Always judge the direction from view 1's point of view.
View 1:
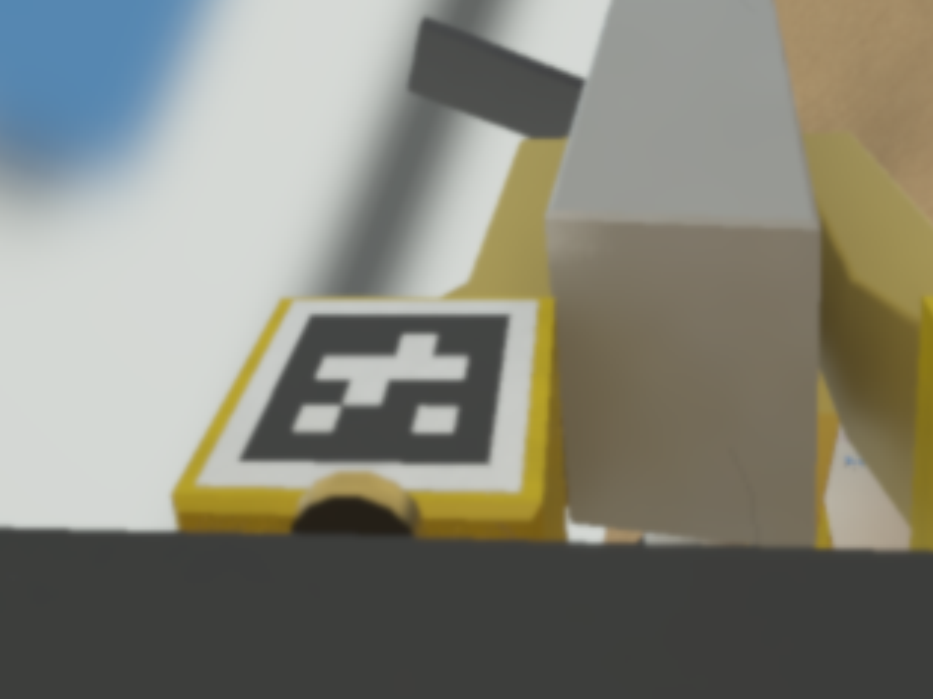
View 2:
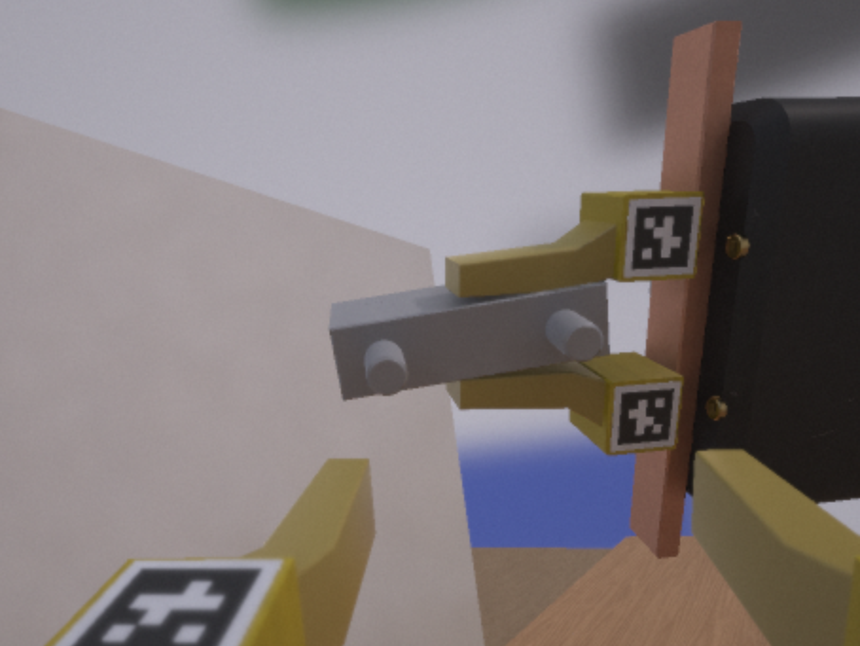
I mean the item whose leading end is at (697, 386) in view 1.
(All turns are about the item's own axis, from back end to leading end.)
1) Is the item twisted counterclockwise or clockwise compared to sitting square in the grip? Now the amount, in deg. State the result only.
clockwise, 7°

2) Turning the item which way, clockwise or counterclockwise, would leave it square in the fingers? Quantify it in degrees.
counterclockwise, 7°
